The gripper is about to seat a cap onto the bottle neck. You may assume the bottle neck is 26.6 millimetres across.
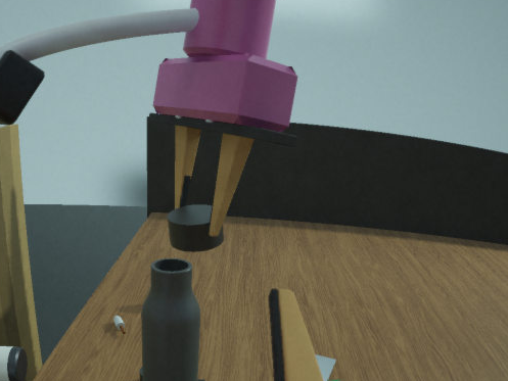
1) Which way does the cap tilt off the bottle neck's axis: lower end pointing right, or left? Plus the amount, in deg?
Right, 6°

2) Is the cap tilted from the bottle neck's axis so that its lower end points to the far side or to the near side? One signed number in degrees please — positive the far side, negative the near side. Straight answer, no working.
6

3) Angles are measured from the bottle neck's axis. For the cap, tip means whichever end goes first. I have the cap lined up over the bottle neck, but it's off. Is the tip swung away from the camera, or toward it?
Away from the camera.
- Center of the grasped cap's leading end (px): (196, 240)
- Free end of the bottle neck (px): (171, 265)
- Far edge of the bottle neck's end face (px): (172, 258)
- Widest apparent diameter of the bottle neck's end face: 40 px
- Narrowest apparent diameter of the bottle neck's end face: 14 px
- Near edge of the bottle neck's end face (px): (170, 272)
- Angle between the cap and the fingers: 18°
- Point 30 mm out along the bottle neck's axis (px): (171, 219)
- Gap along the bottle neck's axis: 17.8 mm
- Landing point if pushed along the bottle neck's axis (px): (196, 267)
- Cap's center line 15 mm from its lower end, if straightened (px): (197, 217)
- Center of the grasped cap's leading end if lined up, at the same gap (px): (171, 238)
